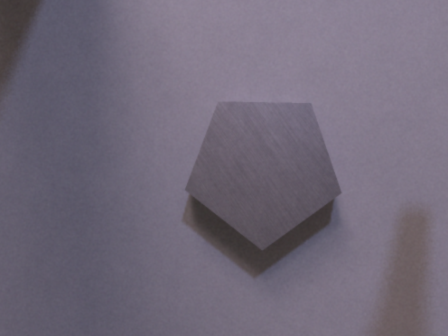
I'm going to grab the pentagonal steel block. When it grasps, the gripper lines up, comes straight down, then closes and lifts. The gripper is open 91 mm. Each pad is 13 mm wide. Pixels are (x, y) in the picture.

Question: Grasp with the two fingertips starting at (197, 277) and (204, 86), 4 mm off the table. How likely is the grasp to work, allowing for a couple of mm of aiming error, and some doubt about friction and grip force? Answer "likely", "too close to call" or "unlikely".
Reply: too close to call
